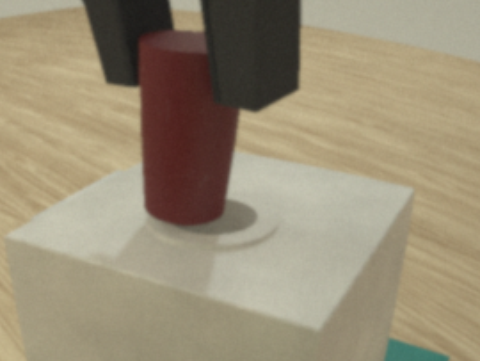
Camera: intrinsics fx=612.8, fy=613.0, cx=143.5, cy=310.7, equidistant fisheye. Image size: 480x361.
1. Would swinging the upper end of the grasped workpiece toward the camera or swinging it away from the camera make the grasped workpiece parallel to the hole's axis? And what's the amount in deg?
Away, 4 deg

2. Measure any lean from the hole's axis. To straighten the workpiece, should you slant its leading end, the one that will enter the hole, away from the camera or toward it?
toward
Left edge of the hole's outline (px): (167,215)
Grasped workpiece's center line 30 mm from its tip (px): (191,79)
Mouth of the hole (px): (212,215)
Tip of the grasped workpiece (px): (184,206)
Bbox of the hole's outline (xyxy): [168, 197, 257, 234]

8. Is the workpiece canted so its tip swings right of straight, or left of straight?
Left

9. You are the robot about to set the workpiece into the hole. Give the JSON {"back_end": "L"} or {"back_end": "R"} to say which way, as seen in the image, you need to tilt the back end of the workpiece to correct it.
{"back_end": "L"}

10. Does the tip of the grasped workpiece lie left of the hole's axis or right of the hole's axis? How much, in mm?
Left, 6.6 mm

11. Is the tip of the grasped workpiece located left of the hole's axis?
Yes
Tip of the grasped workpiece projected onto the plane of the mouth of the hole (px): (184,218)
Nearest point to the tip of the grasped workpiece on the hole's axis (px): (212,202)

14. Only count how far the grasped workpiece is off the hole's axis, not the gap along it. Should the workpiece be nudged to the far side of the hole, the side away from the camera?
Yes
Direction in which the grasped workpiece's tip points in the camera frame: [-0.02, 0.80, 0.61]
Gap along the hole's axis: 3.1 mm
